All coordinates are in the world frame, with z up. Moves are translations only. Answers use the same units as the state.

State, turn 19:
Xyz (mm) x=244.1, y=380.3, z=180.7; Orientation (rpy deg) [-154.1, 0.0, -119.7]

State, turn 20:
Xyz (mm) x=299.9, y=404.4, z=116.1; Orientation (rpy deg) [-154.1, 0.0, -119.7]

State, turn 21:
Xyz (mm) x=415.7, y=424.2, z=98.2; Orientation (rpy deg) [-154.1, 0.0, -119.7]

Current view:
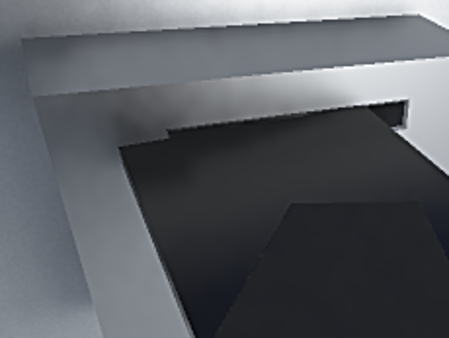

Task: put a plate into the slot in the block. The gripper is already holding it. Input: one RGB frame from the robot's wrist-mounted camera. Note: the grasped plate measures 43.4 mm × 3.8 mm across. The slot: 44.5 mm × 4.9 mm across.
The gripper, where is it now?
x=415.7, y=424.2, z=98.2
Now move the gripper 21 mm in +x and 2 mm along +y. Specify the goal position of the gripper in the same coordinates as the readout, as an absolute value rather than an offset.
x=436.7, y=426.2, z=98.2
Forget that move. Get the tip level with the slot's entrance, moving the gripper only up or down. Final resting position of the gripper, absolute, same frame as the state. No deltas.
x=415.7, y=424.2, z=98.1
